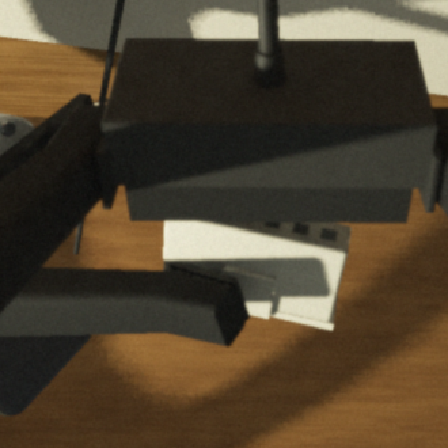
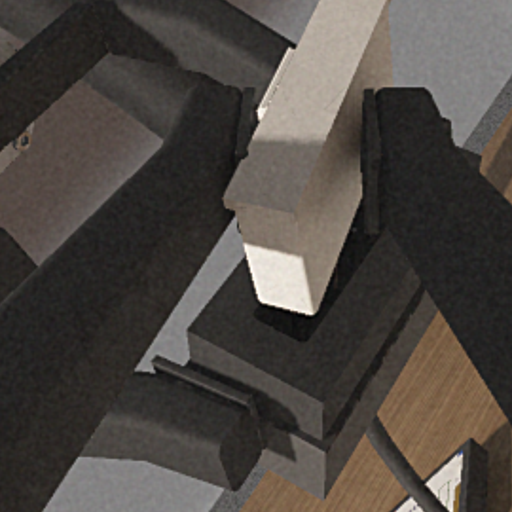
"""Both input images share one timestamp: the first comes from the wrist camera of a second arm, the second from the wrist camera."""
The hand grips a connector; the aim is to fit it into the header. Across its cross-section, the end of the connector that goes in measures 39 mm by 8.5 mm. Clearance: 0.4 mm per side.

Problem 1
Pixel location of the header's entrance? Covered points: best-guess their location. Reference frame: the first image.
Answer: [268, 180]

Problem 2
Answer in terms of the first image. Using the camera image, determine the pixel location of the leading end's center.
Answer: [259, 219]

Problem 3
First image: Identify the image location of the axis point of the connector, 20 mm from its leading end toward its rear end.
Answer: [250, 282]

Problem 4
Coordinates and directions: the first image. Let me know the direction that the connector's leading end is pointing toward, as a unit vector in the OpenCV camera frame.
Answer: [0.11, -0.79, -0.60]

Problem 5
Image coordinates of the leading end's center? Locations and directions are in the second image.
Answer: [331, 198]

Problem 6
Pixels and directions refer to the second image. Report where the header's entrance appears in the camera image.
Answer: [344, 236]

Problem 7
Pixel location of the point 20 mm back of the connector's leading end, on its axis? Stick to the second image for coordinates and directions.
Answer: [317, 106]

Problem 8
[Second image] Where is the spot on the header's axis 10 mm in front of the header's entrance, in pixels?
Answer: [347, 194]

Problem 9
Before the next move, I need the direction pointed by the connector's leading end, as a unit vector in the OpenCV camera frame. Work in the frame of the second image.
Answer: [0.13, 0.65, 0.75]

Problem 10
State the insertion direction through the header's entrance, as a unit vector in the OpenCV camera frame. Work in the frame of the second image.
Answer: [0.02, 0.70, 0.72]

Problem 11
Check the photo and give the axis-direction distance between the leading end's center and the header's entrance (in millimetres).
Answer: 10.0 mm

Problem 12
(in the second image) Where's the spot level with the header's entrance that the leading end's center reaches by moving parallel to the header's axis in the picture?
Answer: [330, 241]

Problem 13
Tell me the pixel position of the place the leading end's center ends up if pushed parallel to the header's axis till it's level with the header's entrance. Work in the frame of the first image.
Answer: [258, 185]

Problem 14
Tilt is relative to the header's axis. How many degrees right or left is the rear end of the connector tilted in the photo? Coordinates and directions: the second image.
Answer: 6.5° left.

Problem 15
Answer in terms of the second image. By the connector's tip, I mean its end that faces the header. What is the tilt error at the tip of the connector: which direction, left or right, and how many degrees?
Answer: Right, 6.5°

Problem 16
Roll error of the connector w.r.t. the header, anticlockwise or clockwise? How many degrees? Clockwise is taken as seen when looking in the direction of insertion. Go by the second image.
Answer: Anticlockwise, 10.9°

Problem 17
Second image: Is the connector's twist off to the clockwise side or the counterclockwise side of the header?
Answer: counterclockwise

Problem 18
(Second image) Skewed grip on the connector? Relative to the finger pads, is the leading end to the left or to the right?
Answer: Right

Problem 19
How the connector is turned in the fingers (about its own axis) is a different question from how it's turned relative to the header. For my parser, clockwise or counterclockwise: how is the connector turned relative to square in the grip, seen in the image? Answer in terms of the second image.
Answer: clockwise

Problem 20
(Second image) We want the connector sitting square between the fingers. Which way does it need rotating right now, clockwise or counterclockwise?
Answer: It needs rotating counterclockwise, by 19.0°.

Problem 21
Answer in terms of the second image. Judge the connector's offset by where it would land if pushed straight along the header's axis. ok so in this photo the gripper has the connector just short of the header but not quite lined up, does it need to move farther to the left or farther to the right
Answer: farther to the right

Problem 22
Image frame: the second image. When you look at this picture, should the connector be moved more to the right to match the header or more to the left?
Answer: right

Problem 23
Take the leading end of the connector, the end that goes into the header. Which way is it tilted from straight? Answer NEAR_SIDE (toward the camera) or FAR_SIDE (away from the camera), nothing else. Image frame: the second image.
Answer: FAR_SIDE

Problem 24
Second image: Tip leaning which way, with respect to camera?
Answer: Away from the camera.

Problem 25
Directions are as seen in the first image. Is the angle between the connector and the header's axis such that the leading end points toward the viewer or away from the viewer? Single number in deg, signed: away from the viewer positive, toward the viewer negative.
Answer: 4.2

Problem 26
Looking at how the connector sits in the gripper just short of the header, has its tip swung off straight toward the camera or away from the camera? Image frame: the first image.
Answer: Its tip has swung 4.2° away from the camera.

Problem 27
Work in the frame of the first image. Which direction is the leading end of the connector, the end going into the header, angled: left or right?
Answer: right

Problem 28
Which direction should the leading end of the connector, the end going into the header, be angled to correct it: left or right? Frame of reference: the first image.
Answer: left
